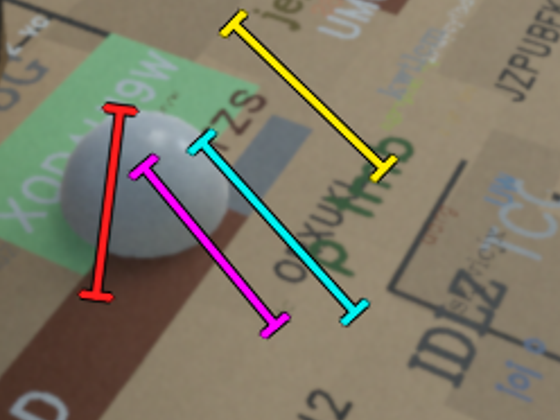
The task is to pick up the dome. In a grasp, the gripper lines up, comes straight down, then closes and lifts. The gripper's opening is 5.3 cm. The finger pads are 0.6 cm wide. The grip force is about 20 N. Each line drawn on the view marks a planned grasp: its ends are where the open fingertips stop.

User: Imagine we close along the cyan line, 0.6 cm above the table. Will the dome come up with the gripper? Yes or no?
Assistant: No
